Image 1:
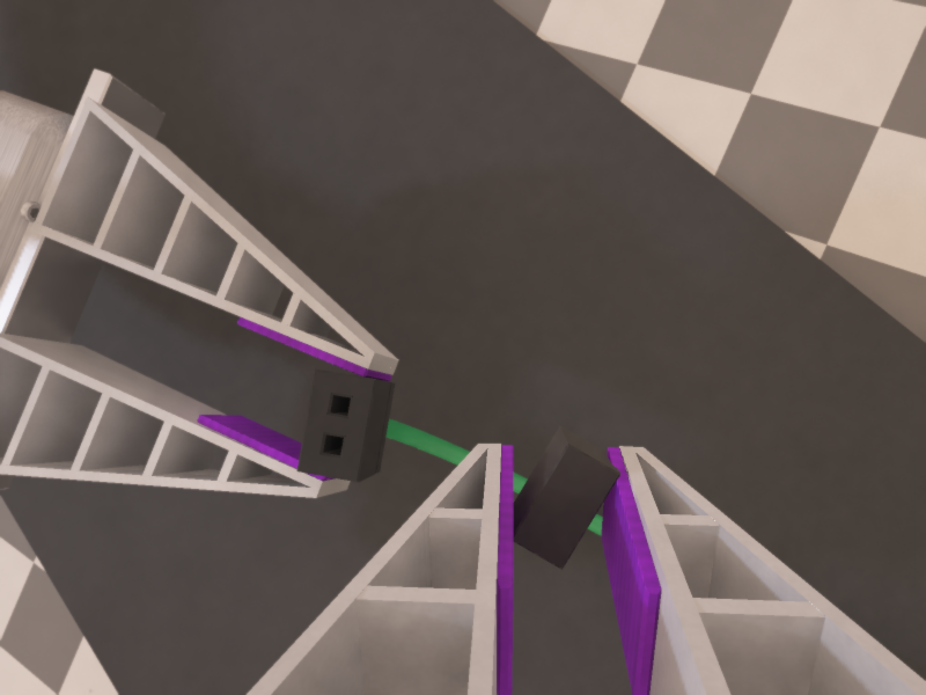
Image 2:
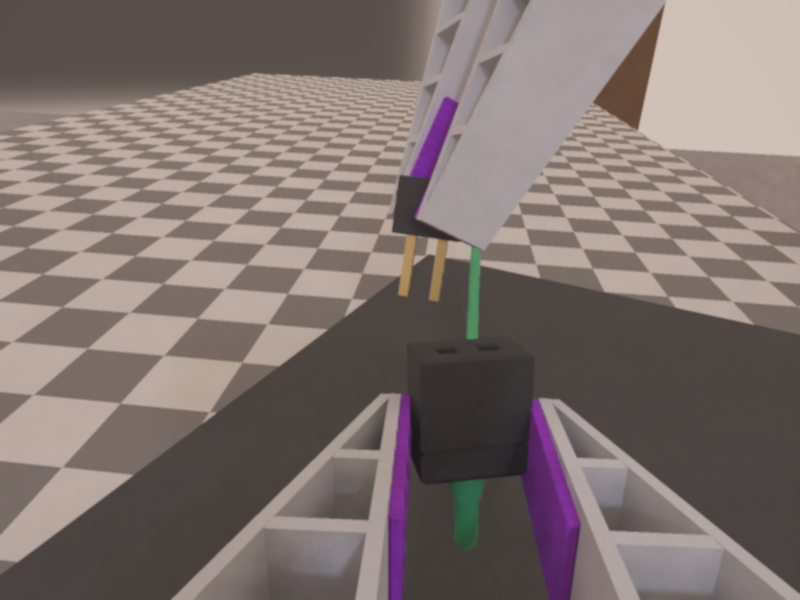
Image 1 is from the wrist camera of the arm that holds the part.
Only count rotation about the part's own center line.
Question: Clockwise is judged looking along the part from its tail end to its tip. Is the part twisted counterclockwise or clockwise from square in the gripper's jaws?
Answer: clockwise
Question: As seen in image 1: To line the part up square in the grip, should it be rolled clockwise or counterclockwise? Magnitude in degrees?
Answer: counterclockwise, 29.5°
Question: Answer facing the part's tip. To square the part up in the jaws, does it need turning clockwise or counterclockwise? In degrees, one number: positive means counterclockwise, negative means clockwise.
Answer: -29.5
